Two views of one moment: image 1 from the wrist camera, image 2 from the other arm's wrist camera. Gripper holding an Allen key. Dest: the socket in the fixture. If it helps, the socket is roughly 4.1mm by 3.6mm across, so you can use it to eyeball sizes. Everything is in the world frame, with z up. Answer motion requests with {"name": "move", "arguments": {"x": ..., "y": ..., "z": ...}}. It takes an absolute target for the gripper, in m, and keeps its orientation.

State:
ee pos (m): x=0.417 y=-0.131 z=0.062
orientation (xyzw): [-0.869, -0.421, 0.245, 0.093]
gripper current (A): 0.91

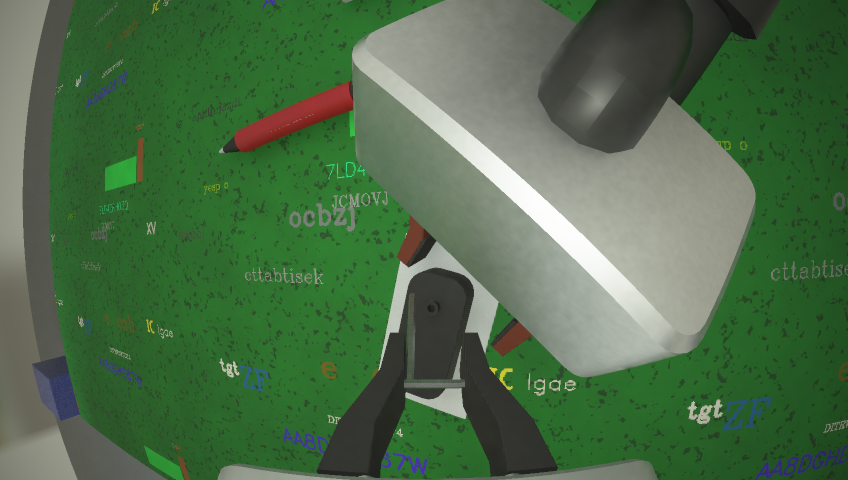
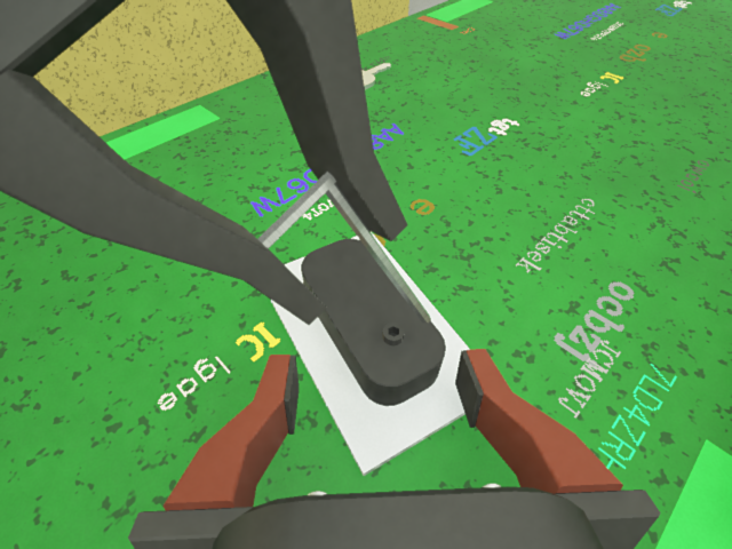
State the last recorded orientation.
[-0.869, -0.421, 0.245, 0.093]
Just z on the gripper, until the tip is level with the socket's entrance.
{"name": "move", "arguments": {"x": 0.417, "y": -0.131, "z": 0.051}}
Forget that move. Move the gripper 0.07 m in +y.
{"name": "move", "arguments": {"x": 0.417, "y": -0.061, "z": 0.062}}
